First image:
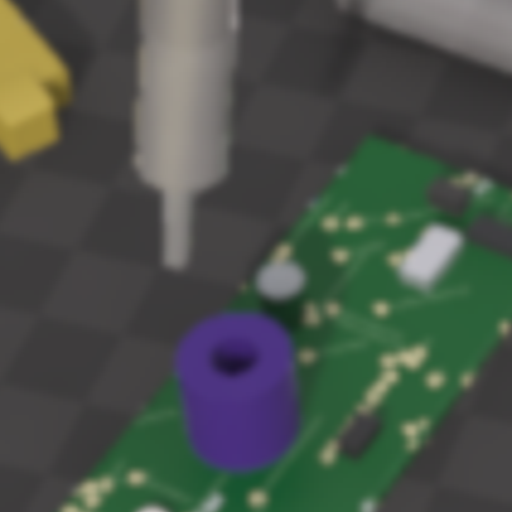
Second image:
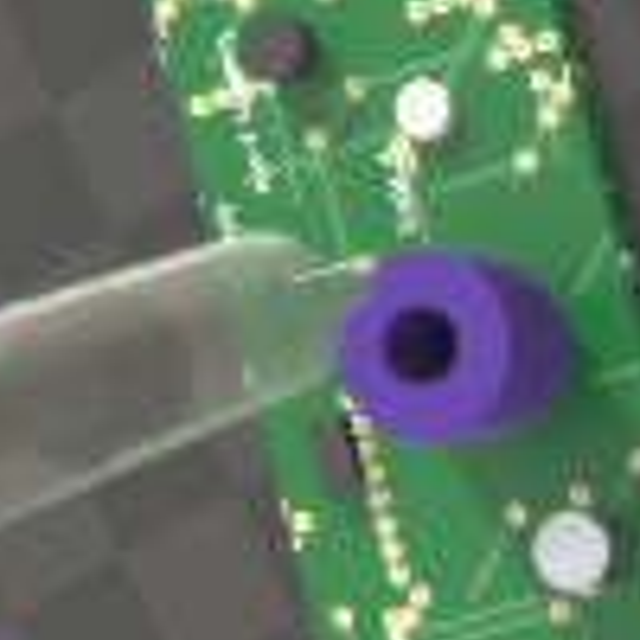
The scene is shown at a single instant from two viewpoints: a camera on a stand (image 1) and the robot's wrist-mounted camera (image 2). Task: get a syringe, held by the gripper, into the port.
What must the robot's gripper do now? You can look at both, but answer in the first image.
Tilt the syringe's rear end 9.1° to the left and 5.6° toward the viewer, pivoting on its leading end. Shift the syringe 6 mm to the right. Then slide it straight in.
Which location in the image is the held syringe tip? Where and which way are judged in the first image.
[176, 259]
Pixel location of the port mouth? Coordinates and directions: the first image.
[233, 356]
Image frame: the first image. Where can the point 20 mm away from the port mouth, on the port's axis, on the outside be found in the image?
[220, 266]
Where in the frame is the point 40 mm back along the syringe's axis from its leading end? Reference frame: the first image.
[188, 39]
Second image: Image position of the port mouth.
[420, 345]
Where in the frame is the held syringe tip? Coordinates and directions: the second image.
[358, 280]
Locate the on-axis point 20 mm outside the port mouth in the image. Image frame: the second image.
[330, 340]
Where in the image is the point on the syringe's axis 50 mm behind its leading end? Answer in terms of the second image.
[67, 390]
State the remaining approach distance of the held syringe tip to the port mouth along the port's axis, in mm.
23 mm
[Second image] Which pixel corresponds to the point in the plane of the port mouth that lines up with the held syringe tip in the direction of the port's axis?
[458, 290]
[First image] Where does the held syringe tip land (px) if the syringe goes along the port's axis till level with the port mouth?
[193, 361]
